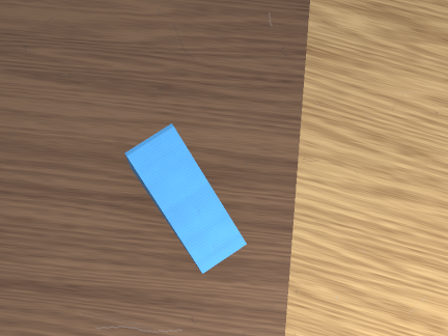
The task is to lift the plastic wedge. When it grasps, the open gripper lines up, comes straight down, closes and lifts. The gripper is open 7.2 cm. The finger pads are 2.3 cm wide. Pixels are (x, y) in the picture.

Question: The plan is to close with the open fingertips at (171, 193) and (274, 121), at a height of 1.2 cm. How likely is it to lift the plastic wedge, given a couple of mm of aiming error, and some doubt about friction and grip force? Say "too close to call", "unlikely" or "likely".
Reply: unlikely
